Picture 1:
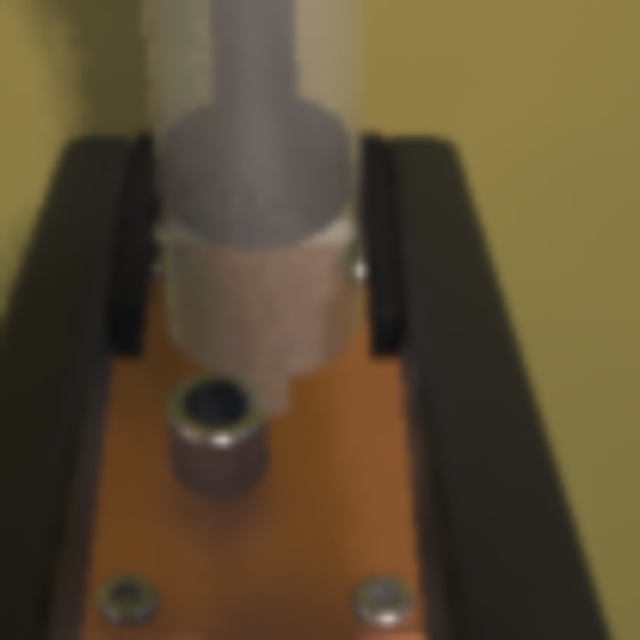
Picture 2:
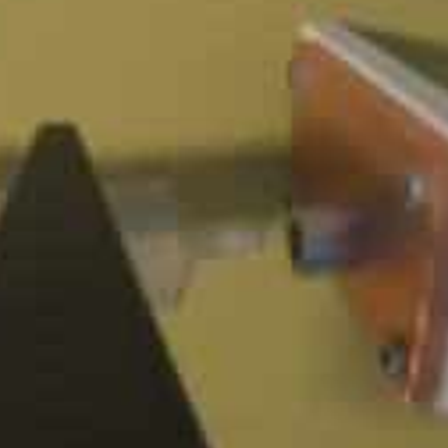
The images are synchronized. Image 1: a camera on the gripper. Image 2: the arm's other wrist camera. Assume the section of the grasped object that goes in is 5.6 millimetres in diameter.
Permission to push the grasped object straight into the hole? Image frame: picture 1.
No. Shift the grasped object 5.3 mm to the left and 6.9 mm further from the camera. Then push it straight in.
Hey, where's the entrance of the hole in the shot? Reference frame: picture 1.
x=217, y=403
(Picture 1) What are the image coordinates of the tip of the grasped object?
x=267, y=401
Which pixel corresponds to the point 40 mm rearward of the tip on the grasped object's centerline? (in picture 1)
x=255, y=90
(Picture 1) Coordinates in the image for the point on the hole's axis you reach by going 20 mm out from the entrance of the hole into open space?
x=212, y=275
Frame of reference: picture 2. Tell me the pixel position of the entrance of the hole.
x=295, y=243
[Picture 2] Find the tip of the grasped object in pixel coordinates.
x=259, y=236
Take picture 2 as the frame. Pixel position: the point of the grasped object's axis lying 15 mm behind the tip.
x=158, y=245
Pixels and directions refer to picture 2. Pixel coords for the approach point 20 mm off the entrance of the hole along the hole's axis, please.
x=170, y=255
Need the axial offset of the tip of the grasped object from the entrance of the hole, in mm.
7.6 mm
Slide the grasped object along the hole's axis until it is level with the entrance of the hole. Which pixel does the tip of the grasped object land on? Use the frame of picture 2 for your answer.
x=308, y=231
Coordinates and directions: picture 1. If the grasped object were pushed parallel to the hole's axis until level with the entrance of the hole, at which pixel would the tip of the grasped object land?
x=267, y=447
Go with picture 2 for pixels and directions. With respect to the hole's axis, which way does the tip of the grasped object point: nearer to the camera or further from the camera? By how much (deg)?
Nearer, 2 degrees
